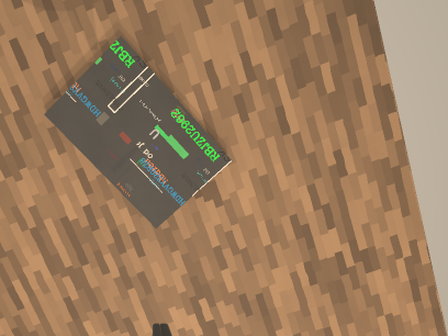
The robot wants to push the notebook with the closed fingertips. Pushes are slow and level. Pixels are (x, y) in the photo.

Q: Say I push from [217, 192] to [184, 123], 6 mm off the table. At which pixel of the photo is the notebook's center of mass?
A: [139, 137]

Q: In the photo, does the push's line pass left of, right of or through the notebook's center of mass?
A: Right of it

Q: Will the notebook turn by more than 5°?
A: Yes.
